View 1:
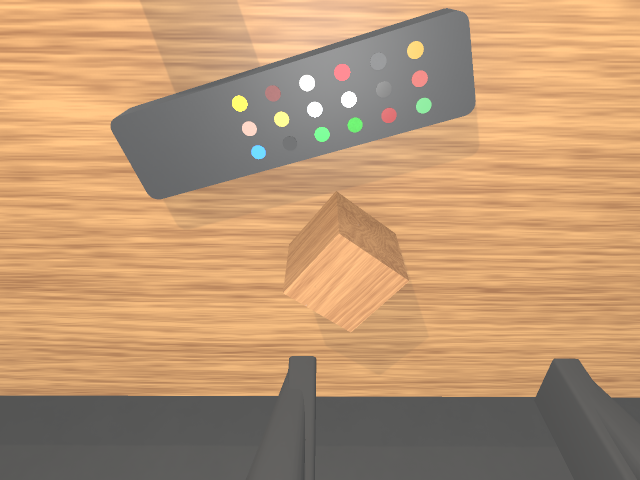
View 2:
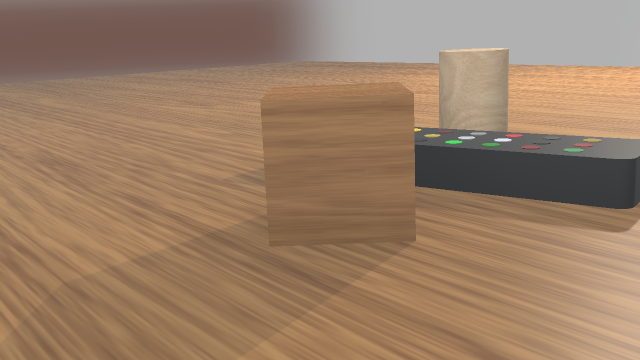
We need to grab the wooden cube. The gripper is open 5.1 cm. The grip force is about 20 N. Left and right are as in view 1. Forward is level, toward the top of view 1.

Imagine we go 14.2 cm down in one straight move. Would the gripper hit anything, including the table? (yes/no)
yes
